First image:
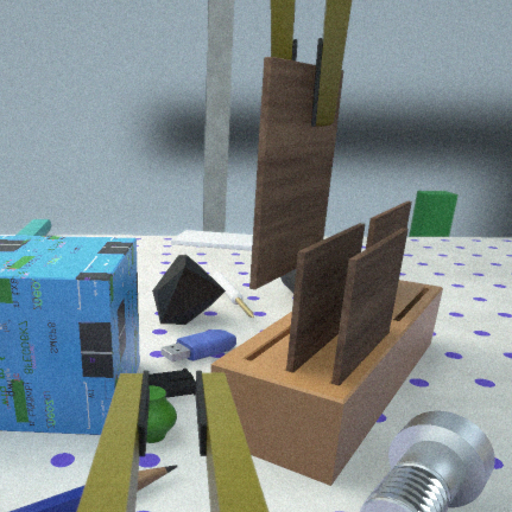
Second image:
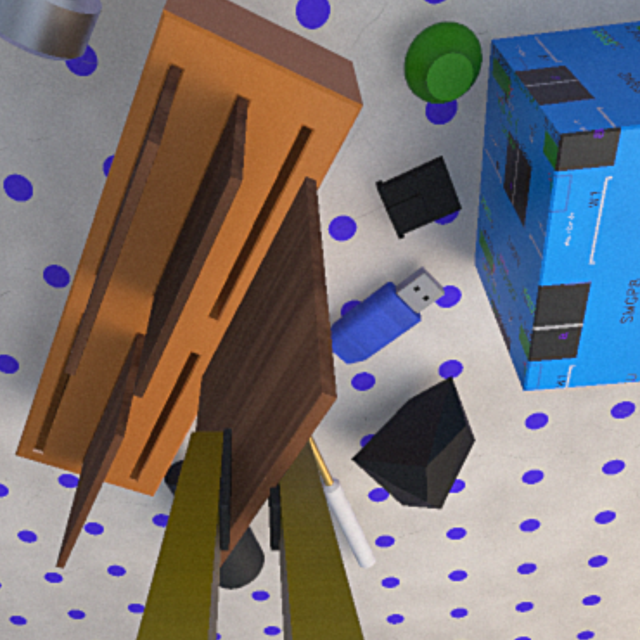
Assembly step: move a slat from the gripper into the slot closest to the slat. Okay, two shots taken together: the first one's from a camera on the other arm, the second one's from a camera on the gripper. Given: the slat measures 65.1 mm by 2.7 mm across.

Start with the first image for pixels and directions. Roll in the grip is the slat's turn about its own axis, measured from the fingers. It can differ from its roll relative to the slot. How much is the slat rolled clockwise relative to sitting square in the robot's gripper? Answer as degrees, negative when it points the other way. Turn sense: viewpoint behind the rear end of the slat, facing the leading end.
23.9
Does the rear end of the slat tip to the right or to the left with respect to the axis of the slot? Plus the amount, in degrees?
0.0°
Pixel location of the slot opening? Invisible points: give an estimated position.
(283, 334)
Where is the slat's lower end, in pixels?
(289, 270)
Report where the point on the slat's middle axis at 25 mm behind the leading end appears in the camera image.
(295, 209)
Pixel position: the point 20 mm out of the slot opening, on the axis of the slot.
(287, 290)
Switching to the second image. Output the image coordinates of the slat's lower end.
(253, 288)
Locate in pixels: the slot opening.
(255, 232)
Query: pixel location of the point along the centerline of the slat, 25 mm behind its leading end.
(250, 348)
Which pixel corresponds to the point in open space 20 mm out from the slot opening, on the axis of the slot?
(254, 270)
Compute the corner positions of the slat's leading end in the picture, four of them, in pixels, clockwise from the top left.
(305, 176), (316, 180), (210, 379), (201, 376)
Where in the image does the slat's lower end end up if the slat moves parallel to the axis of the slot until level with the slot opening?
(255, 232)
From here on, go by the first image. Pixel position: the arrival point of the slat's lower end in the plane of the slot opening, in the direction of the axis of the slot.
(283, 334)
